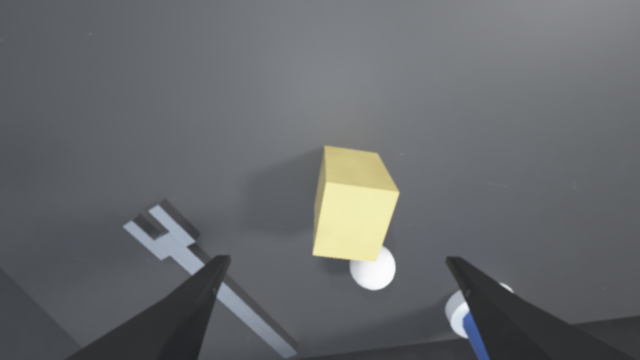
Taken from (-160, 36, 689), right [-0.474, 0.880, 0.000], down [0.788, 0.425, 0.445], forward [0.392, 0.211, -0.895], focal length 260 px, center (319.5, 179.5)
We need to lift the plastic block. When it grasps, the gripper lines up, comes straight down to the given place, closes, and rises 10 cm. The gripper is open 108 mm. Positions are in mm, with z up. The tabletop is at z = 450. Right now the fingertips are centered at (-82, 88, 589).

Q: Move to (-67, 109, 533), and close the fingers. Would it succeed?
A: No.

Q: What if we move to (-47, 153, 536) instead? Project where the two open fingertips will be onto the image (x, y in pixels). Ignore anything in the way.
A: (314, 269) and (450, 269)

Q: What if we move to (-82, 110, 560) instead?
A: (278, 236) and (452, 237)

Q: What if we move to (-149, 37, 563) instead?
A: (189, 73) and (430, 75)

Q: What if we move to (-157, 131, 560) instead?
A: (373, 151) and (578, 152)

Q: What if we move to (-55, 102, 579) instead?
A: (242, 283) and (426, 284)

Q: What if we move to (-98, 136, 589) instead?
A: (328, 270) and (537, 271)

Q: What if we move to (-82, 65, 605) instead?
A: (168, 265) and (420, 266)

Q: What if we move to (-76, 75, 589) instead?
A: (202, 256) and (417, 257)
